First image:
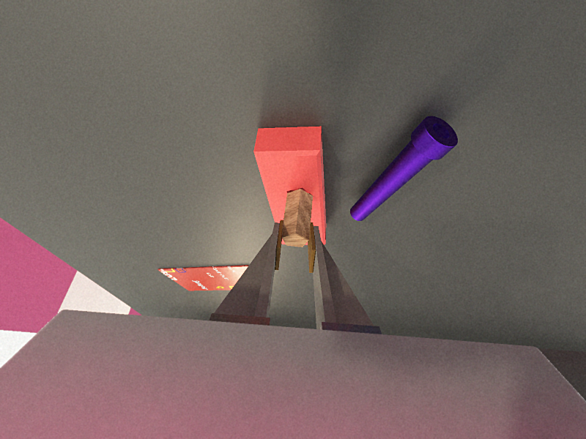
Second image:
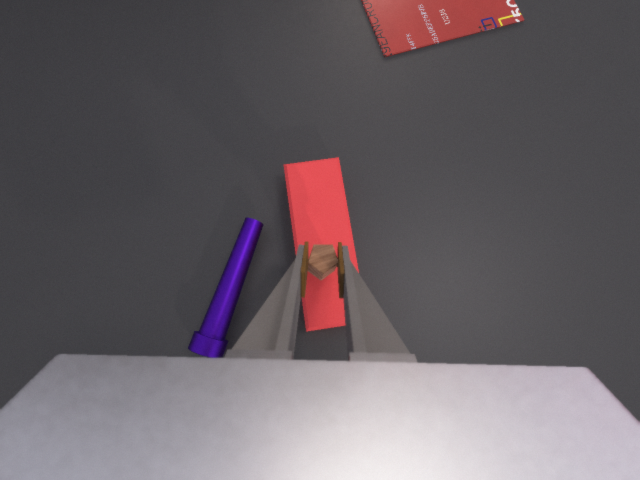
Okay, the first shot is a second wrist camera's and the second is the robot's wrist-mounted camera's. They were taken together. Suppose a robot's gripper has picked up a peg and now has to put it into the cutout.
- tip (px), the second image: (320, 266)

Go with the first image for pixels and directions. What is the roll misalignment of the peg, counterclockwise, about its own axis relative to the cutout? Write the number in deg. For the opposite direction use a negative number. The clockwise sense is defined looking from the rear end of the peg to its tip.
10

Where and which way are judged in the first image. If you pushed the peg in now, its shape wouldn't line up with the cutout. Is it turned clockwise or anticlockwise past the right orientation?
It's turned anticlockwise past it.
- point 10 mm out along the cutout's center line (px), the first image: (298, 210)
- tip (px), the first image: (299, 196)
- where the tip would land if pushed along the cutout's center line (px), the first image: (300, 193)

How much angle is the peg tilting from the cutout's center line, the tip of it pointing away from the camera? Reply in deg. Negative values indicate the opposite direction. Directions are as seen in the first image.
1
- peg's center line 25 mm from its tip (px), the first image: (295, 234)
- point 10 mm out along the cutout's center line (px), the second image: (321, 259)
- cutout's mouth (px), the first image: (299, 196)
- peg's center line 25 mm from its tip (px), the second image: (322, 258)
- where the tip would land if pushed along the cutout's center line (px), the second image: (320, 267)

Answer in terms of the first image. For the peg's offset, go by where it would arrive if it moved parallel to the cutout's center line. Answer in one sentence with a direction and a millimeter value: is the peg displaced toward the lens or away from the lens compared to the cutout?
It is displaced 2 mm toward the lens.

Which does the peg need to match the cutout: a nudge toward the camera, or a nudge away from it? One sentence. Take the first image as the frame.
It needs a nudge away from the camera.
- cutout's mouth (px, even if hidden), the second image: (321, 262)

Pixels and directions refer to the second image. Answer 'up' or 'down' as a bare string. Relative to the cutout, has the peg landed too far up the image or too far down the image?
down
